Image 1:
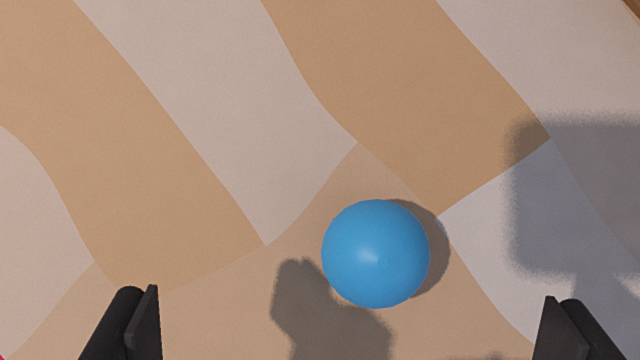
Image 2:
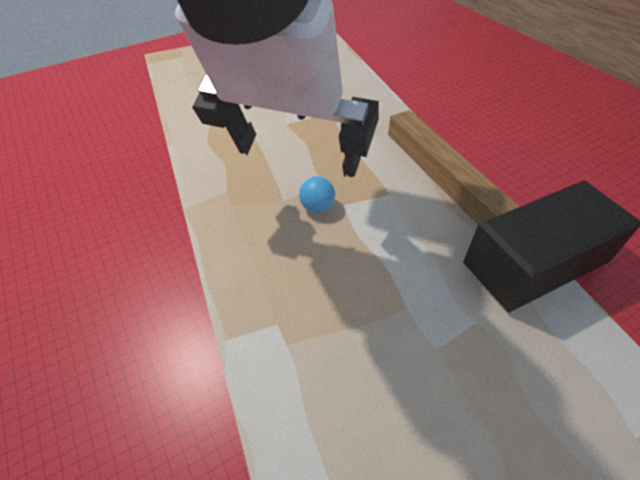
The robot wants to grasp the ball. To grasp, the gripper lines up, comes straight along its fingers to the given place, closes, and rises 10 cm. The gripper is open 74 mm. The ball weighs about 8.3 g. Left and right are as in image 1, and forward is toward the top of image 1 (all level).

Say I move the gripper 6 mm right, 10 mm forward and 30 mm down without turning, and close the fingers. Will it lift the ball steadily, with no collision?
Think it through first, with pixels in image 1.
Open fingertips: [217, 250] and [512, 259]
Their height above the table: 29 mm
Way in: clear.
The fingers overlap it by 2 mm from their tips.
They meet a corner or a slope.
That's too steep for friction to hold.
Answer: No.
